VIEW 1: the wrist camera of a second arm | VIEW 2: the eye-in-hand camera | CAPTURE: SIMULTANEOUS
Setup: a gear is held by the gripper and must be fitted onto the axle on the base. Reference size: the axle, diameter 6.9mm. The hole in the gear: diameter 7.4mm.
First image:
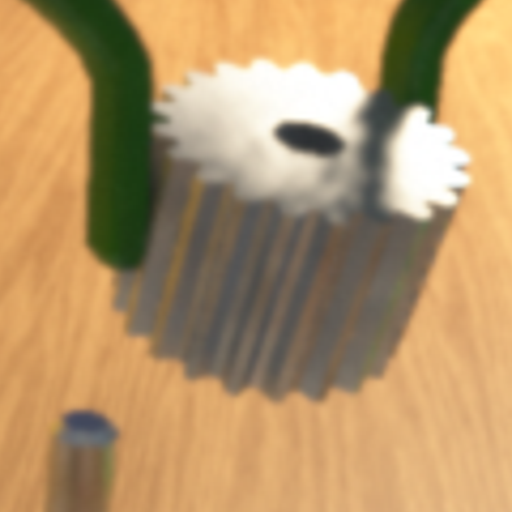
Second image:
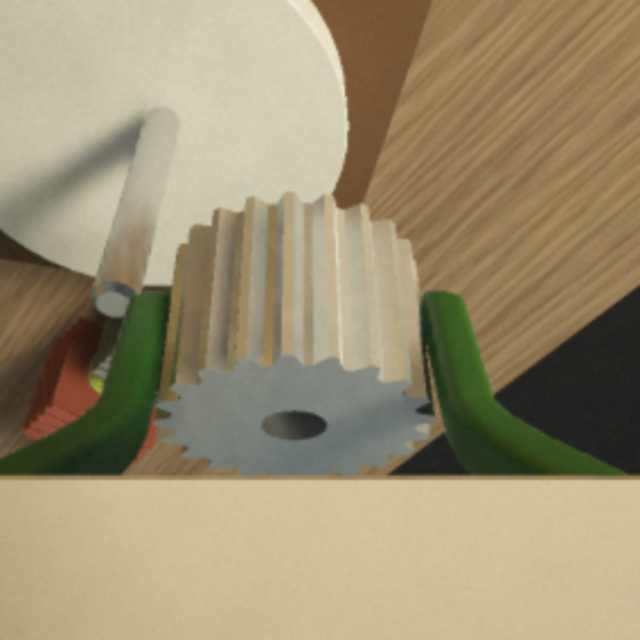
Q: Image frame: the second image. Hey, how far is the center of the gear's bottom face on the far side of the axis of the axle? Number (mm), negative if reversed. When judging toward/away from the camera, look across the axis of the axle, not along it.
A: -13.7
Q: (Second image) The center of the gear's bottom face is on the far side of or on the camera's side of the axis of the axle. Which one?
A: camera's side
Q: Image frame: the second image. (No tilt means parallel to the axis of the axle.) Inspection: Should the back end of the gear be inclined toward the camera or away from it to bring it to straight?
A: The back end should be inclined 11.8° toward the camera.
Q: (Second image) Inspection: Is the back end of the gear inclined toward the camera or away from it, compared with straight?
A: The back end is inclined 11.8° away from the camera.
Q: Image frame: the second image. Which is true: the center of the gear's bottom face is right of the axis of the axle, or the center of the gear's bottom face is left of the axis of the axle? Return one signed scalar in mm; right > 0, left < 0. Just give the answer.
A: 23.5
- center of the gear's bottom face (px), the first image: [252, 312]
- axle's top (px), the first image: [85, 420]
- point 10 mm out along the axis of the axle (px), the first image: [95, 328]
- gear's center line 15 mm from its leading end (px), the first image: [291, 190]
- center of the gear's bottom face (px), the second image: [295, 270]
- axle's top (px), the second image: [113, 304]
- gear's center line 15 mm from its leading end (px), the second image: [294, 376]
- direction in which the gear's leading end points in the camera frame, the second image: [0.00, -0.72, 0.70]
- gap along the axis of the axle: 3.4 mm
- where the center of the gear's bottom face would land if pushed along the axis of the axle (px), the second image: [295, 253]
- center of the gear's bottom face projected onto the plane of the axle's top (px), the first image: [247, 341]
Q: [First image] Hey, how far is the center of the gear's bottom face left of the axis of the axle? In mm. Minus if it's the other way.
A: -15.3
